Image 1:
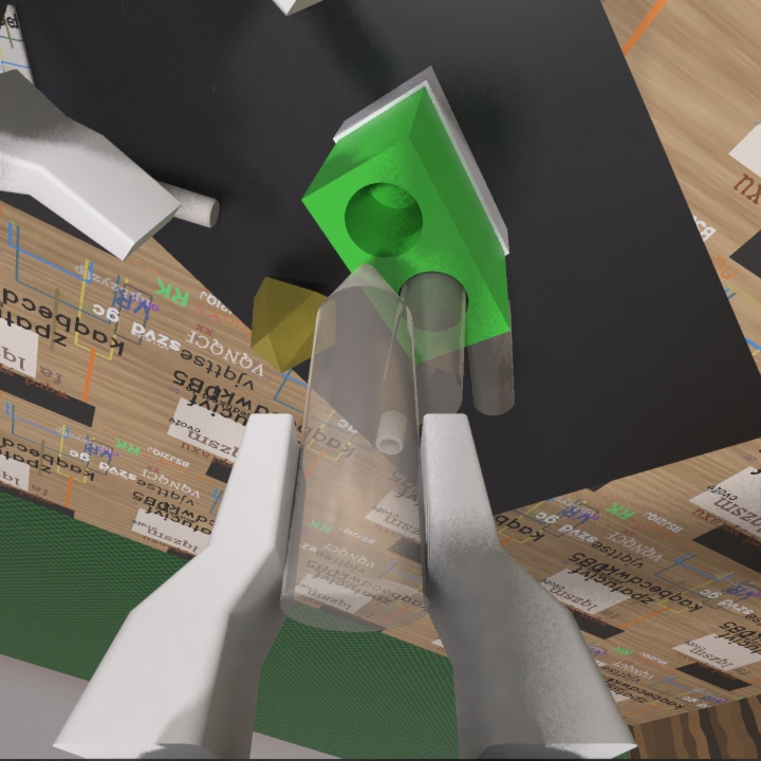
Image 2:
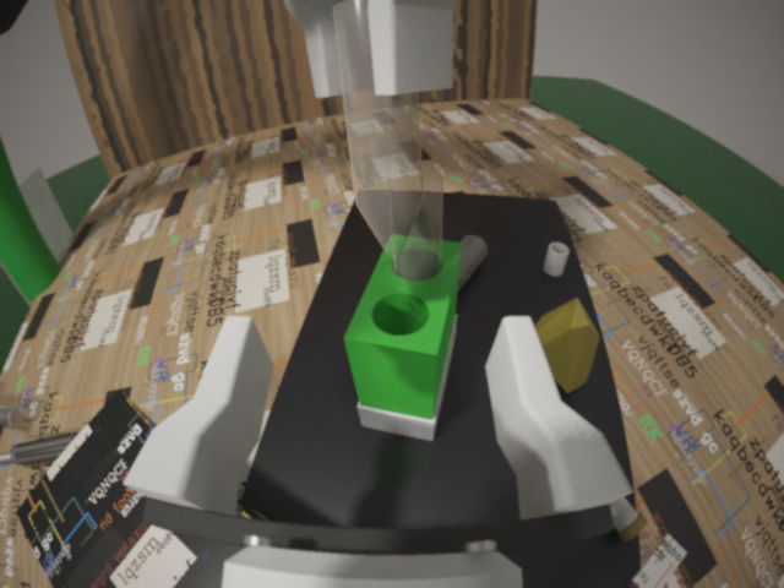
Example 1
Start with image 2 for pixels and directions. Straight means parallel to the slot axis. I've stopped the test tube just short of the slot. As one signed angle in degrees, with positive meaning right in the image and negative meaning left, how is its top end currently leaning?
-2°
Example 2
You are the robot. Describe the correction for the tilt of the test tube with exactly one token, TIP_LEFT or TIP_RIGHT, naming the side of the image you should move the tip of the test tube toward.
TIP_LEFT
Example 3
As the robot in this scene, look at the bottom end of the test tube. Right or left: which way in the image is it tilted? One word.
right
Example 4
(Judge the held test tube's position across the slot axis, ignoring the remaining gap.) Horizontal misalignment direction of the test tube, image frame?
left
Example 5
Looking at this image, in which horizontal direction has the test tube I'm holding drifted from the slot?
To the left.
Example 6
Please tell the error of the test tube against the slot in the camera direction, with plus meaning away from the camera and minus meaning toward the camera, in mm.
-1 mm
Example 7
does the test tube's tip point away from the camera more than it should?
no
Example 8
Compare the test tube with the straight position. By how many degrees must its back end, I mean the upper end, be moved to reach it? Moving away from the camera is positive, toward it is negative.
-10°
